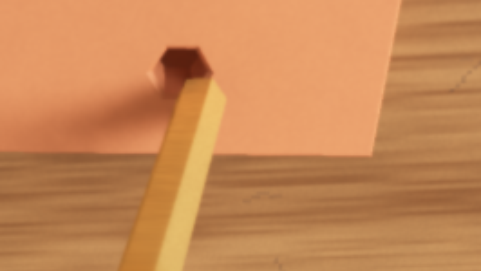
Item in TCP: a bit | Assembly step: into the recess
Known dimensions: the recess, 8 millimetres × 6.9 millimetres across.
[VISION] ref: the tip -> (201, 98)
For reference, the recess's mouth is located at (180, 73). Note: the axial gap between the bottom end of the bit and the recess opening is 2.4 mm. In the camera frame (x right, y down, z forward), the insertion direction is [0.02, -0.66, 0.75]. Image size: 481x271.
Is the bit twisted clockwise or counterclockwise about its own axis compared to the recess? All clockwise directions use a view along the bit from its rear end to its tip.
Counterclockwise
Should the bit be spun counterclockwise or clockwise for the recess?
Clockwise
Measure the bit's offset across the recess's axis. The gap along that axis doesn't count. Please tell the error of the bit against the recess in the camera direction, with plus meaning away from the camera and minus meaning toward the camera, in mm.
+2.9 mm
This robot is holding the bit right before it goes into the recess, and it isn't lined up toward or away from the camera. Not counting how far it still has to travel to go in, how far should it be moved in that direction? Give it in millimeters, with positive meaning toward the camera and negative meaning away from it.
+2.9 mm
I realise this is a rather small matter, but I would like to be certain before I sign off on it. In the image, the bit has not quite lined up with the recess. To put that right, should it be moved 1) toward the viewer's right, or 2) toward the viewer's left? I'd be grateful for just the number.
2
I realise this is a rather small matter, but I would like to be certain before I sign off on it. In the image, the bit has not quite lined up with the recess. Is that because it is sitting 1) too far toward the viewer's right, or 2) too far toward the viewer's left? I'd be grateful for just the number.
1
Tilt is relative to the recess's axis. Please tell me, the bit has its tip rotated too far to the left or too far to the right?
Too far to the right.
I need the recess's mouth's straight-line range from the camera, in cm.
15.6 cm
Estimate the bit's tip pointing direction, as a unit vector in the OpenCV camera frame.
[0.20, -0.59, 0.78]
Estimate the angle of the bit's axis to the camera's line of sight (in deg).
25
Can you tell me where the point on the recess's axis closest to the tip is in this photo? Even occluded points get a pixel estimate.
(180, 81)
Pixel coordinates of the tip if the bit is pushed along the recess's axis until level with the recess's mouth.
(200, 89)
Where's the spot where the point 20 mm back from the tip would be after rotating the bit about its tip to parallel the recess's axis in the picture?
(209, 175)
